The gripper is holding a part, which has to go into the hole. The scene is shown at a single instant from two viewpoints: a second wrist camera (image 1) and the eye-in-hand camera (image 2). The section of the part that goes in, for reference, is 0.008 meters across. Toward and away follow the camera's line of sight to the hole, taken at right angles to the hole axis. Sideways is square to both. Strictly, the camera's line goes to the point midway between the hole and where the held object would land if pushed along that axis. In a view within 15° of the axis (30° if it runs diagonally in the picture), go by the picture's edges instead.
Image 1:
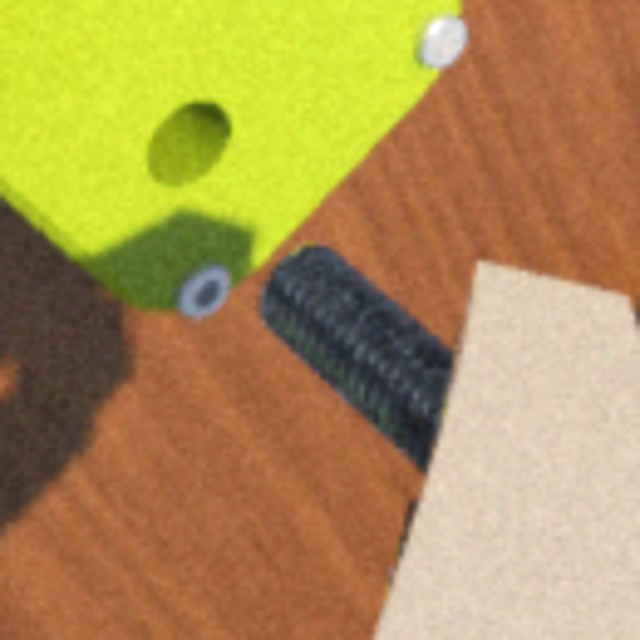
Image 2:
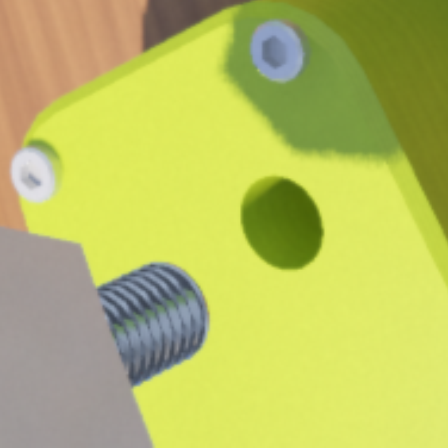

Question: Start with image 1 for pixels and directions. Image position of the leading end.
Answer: [297, 285]

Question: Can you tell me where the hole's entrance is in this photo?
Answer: [189, 143]

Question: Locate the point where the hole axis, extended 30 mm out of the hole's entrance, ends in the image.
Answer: [391, 335]

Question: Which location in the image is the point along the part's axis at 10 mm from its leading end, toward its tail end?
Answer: [375, 354]

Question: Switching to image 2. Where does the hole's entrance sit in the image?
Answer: [281, 223]

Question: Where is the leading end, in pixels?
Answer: [171, 309]

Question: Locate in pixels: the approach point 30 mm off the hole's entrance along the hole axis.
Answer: [77, 321]

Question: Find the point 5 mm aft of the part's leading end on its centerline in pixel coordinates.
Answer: [132, 327]

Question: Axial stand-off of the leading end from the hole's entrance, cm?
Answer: 2.18 cm

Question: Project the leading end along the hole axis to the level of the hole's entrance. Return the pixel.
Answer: [311, 238]

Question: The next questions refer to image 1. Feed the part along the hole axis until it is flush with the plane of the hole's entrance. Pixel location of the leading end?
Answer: [157, 149]

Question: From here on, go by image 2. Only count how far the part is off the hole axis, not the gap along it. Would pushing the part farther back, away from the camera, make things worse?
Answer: No

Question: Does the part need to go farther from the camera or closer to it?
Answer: Farther from the camera, by 2.1 mm.

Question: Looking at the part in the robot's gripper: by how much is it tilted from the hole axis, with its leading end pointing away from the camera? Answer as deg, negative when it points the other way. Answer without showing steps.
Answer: -1.9

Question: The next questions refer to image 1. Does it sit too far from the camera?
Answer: No.

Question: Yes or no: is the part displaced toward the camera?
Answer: Yes

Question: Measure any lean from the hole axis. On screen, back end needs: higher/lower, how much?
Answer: Lower, 1.9°

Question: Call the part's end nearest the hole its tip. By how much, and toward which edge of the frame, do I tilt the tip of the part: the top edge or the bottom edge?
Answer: 1.9° toward the top edge
